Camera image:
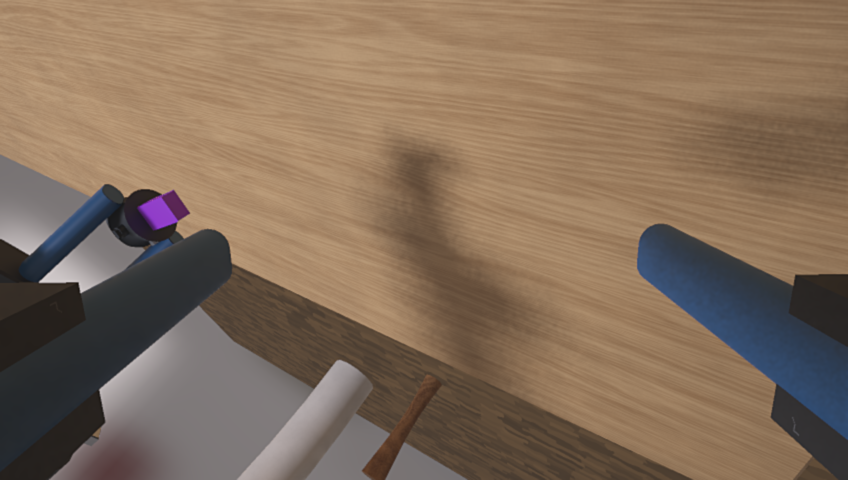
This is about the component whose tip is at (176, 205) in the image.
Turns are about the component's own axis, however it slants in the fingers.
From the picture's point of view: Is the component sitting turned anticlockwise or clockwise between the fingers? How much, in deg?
clockwise, 20.4°
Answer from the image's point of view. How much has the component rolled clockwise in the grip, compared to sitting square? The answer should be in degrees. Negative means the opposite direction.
20.4
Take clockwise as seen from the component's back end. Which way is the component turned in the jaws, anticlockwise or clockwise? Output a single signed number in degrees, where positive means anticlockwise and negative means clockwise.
20.4
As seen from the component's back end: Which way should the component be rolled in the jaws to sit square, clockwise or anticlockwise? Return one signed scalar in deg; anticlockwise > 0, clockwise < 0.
-20.4
